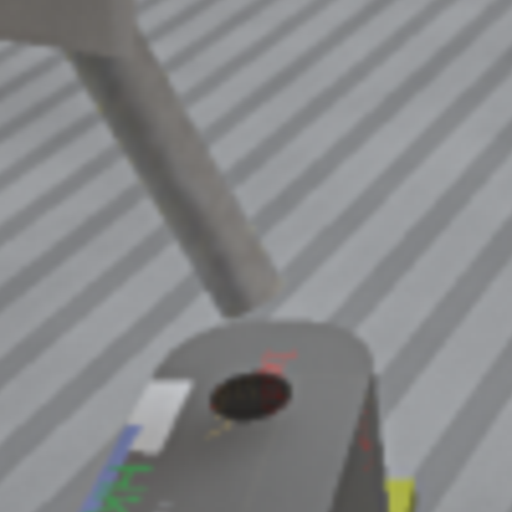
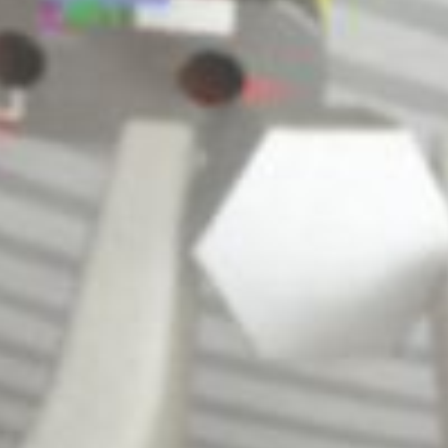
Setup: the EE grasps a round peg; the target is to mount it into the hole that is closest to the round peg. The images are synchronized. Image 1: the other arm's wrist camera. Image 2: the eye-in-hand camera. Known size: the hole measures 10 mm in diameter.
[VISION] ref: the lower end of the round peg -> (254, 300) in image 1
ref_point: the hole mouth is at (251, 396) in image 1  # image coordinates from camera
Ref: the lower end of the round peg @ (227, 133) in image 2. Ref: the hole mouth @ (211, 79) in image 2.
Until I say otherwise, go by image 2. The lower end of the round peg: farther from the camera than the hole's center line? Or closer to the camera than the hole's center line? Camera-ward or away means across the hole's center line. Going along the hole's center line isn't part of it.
farther
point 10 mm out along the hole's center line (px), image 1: (238, 324)
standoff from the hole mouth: 11.5 mm
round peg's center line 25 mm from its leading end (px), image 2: (260, 169)

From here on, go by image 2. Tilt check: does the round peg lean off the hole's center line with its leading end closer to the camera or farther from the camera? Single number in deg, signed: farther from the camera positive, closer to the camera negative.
25

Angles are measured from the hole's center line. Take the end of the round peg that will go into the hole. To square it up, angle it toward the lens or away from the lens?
Toward the lens
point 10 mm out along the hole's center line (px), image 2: (208, 116)
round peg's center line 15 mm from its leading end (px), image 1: (186, 184)
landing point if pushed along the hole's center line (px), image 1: (268, 382)
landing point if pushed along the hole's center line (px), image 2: (230, 89)
